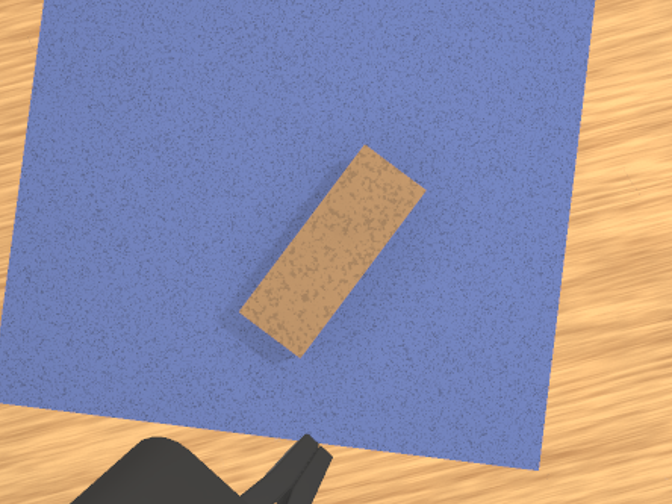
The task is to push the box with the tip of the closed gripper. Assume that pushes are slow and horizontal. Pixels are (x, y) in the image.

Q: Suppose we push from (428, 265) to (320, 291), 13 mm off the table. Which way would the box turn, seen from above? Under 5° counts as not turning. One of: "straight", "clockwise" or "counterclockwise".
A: clockwise
